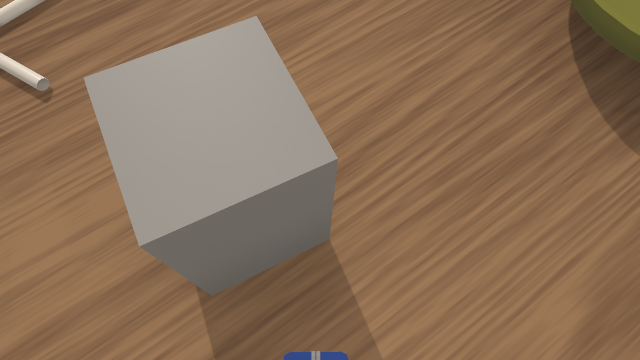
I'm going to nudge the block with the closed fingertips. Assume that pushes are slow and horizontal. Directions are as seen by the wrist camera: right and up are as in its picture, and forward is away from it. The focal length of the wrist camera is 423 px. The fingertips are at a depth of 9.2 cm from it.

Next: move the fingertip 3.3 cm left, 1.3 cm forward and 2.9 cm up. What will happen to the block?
It slides, and turns clockwise by about 20° (seen from above).
